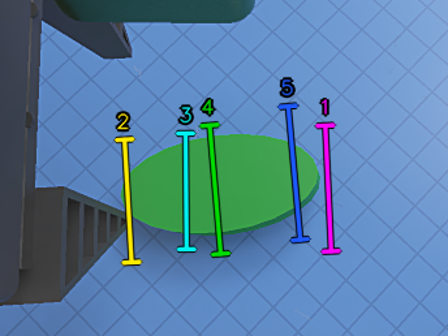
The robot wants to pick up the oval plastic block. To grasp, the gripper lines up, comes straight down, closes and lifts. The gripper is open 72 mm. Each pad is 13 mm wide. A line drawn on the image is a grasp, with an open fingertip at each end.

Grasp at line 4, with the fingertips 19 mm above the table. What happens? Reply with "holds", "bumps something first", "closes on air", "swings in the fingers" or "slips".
holds
